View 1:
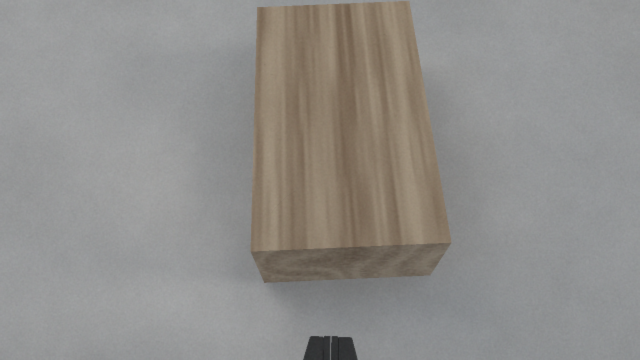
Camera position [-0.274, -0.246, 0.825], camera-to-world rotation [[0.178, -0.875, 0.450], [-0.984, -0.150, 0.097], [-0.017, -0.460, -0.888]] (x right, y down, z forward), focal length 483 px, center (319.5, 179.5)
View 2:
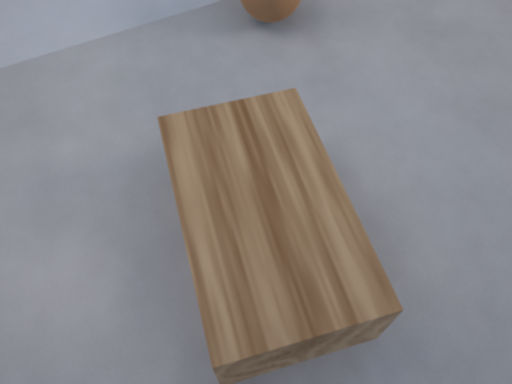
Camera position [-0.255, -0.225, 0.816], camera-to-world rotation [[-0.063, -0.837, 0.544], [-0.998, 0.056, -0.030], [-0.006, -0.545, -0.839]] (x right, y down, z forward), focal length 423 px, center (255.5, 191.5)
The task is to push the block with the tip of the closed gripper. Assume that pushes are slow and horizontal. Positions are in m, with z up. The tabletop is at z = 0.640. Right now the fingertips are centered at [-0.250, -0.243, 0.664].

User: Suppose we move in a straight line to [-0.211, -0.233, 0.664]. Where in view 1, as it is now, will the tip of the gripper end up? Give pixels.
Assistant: [322, 225]

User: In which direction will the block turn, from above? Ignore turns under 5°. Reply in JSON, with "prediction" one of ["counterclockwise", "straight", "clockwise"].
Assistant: {"prediction": "straight"}
